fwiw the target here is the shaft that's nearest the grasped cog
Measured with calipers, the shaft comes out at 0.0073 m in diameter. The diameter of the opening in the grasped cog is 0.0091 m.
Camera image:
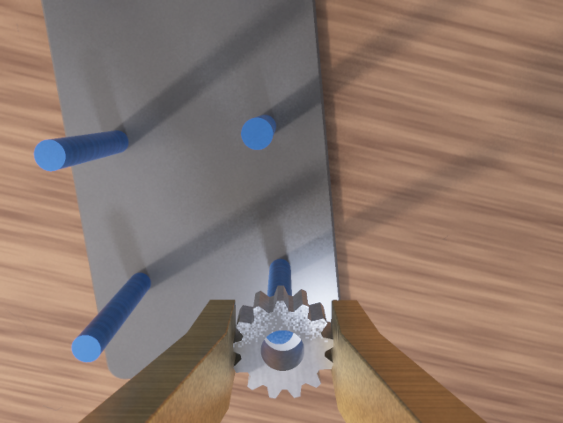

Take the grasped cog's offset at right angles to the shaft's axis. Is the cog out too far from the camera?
No
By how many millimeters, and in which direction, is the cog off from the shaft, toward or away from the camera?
4.5 mm toward the camera
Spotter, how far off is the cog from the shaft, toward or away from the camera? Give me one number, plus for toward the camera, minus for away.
+4.5 mm
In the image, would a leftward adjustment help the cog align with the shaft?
Yes
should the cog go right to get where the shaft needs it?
no
